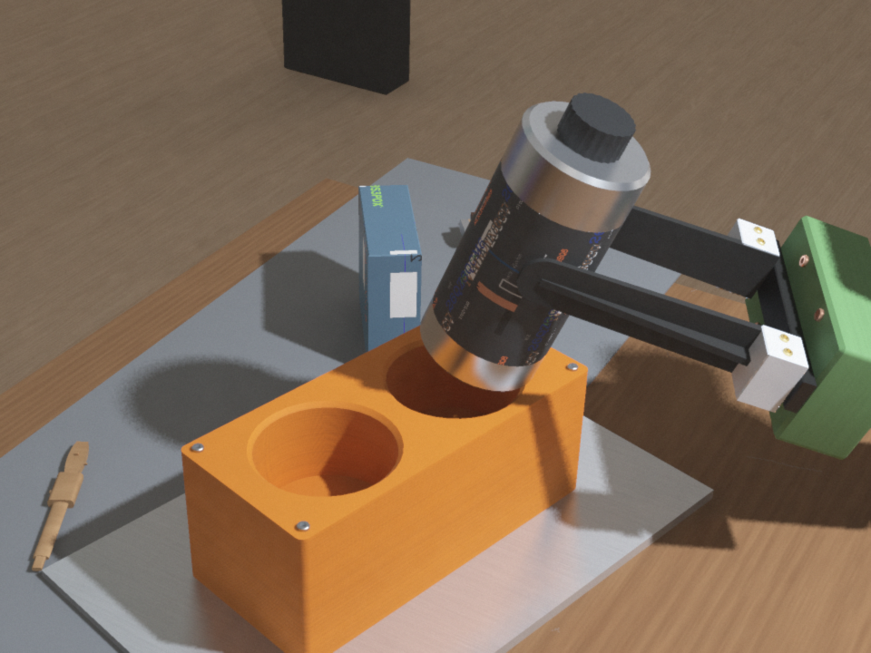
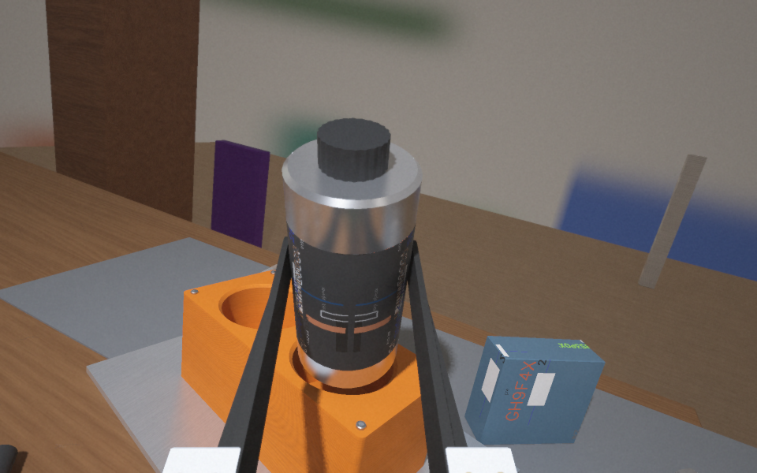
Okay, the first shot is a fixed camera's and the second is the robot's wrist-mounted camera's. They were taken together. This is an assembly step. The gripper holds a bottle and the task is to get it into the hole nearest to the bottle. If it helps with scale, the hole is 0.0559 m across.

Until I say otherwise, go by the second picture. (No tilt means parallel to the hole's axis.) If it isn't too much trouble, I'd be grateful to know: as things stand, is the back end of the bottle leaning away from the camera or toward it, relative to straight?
Toward

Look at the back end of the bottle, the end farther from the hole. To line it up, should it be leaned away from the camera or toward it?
Away

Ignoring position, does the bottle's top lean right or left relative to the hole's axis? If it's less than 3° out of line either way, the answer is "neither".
left

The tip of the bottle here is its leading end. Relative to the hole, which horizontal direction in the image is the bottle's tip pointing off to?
Right

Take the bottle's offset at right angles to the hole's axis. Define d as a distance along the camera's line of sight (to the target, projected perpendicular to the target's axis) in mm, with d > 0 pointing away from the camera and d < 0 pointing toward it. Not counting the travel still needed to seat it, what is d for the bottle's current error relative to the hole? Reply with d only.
-9

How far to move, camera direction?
9 mm away from the camera.
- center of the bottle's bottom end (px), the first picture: (476, 348)
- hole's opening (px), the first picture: (453, 375)
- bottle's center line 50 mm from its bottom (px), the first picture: (526, 257)
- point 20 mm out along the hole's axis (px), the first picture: (455, 335)
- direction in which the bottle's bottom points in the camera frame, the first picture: [-0.36, 0.71, 0.60]
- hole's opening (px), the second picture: (344, 357)
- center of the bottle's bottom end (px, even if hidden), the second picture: (347, 345)
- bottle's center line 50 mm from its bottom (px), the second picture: (349, 276)
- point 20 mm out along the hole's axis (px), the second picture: (349, 326)
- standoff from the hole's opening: 14 mm
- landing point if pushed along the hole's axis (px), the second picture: (344, 367)
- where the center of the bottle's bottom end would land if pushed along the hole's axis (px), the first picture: (475, 376)

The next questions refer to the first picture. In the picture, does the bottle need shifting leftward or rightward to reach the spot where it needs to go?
It needs shifting leftward.

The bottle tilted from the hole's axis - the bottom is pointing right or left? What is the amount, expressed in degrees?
left, 20°
